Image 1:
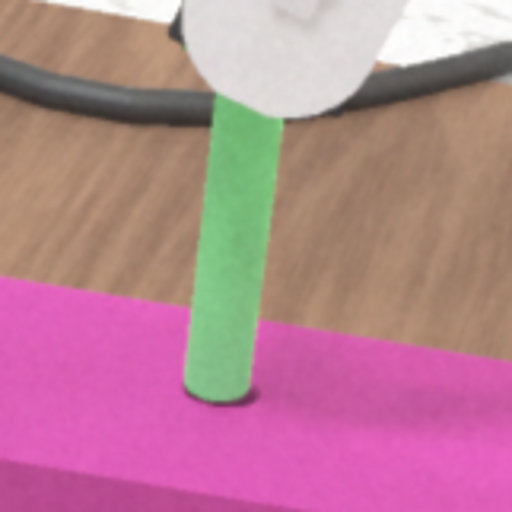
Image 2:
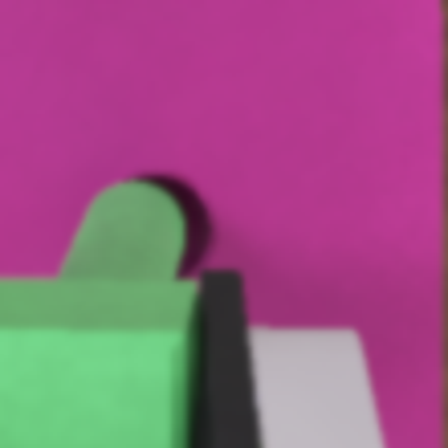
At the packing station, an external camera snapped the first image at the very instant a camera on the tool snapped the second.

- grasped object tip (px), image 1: (216, 383)
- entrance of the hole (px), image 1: (220, 390)
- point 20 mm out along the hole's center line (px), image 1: (251, 154)
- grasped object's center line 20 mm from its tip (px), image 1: (242, 170)
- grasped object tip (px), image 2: (134, 231)
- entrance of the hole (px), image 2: (157, 231)
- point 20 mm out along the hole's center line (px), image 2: (222, 321)
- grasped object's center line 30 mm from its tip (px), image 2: (77, 388)
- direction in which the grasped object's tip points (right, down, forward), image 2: [0.08, 0.01, 1.00]
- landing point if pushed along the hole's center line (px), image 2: (131, 227)
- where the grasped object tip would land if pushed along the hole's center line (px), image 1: (214, 396)
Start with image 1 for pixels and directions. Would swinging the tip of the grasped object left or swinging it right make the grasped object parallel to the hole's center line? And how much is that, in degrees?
0°
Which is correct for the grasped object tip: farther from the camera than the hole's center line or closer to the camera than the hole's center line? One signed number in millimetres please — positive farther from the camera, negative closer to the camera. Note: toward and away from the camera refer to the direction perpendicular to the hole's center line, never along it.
-1.3
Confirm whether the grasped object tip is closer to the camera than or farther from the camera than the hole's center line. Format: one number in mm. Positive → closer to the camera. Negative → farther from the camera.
1.3
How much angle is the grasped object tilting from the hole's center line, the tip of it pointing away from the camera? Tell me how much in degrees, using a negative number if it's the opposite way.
12
